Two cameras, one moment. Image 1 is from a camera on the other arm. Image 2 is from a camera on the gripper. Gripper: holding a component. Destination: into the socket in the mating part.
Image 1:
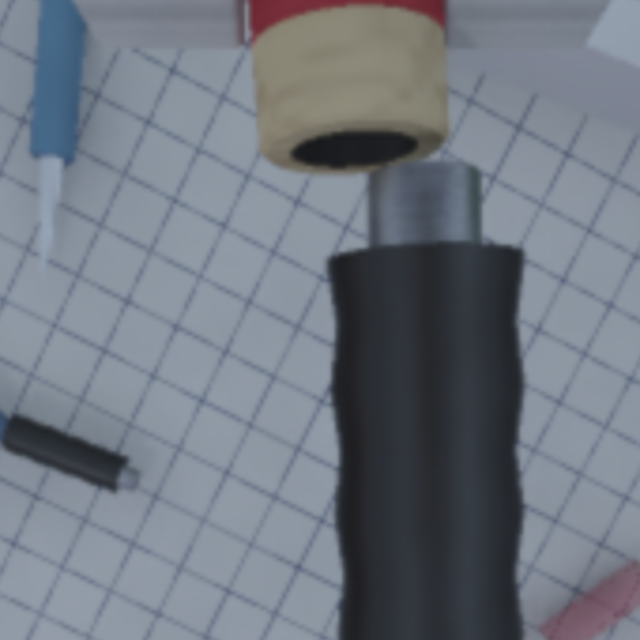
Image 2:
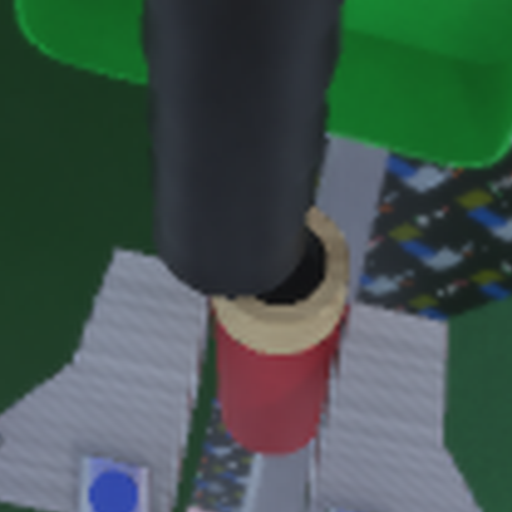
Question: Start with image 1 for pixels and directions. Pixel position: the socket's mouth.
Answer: (354, 150)
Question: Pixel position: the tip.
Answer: (423, 173)
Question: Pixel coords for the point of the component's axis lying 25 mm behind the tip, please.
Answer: (429, 565)
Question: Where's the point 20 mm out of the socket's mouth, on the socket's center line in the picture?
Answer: (374, 463)
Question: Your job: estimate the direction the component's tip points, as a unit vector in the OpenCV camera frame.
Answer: [-0.03, -0.98, -0.18]
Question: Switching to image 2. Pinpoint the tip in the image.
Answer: (228, 256)
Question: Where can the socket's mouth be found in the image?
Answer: (280, 261)
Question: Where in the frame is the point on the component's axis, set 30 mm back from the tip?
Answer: (242, 28)
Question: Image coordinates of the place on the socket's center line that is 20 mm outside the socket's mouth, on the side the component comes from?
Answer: (286, 137)
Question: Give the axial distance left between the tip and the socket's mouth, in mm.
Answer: 2 mm
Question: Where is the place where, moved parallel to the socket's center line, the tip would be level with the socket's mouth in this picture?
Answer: (228, 267)
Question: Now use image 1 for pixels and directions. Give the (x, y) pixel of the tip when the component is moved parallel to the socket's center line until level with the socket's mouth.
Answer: (421, 138)
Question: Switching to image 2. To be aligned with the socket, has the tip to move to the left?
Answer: no
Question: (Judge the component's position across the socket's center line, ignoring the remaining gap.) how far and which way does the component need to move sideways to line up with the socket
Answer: 4 mm right
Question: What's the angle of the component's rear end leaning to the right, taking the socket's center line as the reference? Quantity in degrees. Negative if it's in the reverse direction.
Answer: 3
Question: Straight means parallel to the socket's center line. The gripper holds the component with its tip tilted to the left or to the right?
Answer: The tip is tilted to the left.
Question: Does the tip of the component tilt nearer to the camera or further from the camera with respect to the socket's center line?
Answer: nearer
